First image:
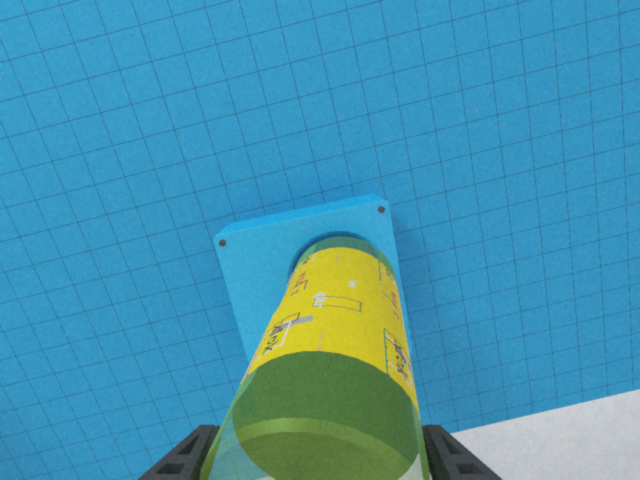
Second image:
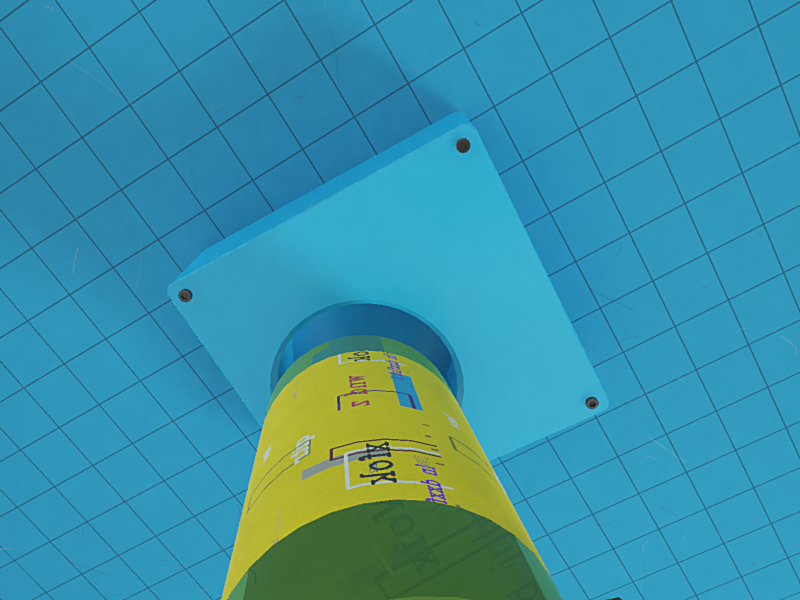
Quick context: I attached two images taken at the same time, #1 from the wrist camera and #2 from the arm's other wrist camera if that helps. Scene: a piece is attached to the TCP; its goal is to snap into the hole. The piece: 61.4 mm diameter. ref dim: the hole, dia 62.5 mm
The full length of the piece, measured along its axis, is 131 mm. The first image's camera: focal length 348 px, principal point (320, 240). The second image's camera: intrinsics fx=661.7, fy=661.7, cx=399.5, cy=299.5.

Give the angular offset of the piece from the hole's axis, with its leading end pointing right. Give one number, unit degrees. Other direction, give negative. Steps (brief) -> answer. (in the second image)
Leading end at (361, 425)
50 mm back along its center line: (371, 502)
If it were straight, that would be at (348, 530)
The difference has a component of 20.0 px right
At about 3.97 px/mm, that's 20.0 / 3.97 = 5.0 mm
Its rear end leans asin(5.0 / 50) = 6° that way, so its leading end points left
Final answer: -6
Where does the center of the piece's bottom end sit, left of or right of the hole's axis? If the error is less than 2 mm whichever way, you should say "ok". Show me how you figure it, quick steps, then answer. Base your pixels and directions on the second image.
Leading end at (361, 425), hole at (366, 390)
Gap along the axis ≈ 15.1 mm
Pushed straight in, it lands at (364, 401)
Its miss has a component of 0.7 px left
Scale that way ≈ 2.91 px/mm
Offset = 0.7 / 2.91 = 0.2 mm
Final answer: ok
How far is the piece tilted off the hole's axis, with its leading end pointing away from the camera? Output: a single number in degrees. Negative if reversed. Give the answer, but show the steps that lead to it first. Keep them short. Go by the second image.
Leading end at (361, 425)
50 mm back along its center line: (371, 502)
If it were straight, that would be at (348, 530)
The difference has a component of 27.3 px toward the camera
At about 3.24 px/mm, that's 27.3 / 3.24 = 8.4 mm
Its rear end leans asin(8.4 / 50) = 10° that way, so its leading end points away from the camera
Final answer: +10
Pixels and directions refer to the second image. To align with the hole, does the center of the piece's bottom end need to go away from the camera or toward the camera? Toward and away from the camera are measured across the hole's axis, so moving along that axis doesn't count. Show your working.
The second image: leading end at (361, 425), hole at (366, 390)
The first image: leading end at (344, 283), hole at (338, 281)
Let g be the gap along the axis, d the offset away from the second image's camera, and s the offset to the right in the second image
s ≈ -0.2 mm
In the second image it looks 11.3 mm out along the axis: 0.48 g + 0.88 d = 11.3
In the first image it looks 2.2 mm out along the axis: 0.35 g - 0.73 d - 0.58 s = 2.2
Solving: g = 15.3 mm, d = 4.5 mm
Final answer: toward
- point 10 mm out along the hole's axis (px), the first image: (339, 286)
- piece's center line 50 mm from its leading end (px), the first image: (337, 331)
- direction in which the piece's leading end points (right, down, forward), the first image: [0.13, -0.34, 0.93]
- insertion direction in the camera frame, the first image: [-0.03, -0.23, 0.97]
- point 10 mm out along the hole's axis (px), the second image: (365, 405)
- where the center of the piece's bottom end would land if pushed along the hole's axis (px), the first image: (341, 275)
